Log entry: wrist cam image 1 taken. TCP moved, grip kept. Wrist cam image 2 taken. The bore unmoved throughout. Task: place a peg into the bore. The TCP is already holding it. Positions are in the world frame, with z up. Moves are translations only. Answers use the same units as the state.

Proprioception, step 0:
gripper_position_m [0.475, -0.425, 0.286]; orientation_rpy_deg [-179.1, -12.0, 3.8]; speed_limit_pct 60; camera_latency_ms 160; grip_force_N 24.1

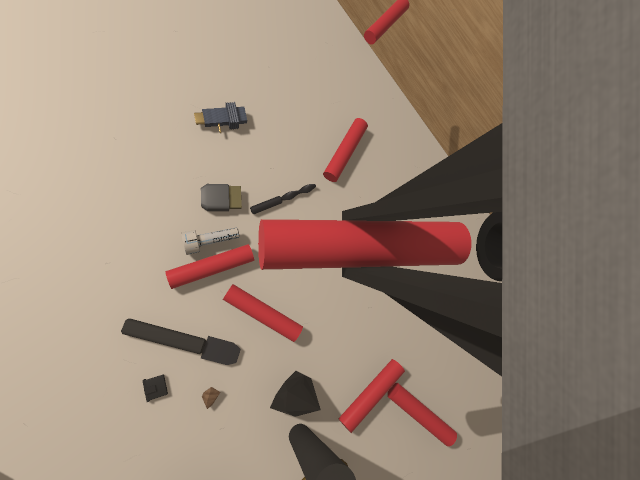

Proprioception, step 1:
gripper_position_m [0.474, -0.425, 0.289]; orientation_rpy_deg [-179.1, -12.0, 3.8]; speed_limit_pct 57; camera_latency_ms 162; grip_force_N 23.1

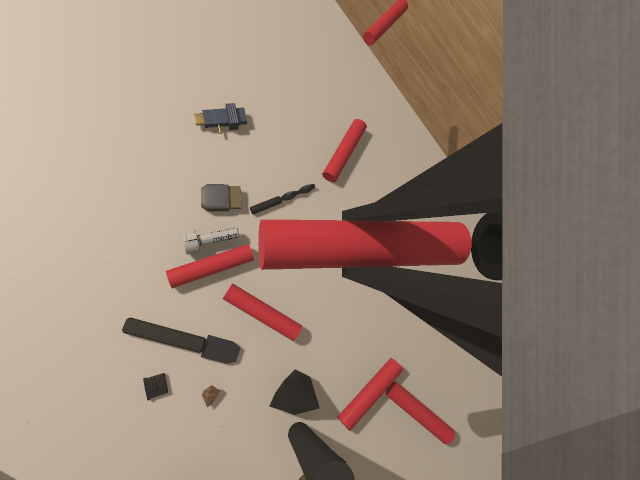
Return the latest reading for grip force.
23.1 N
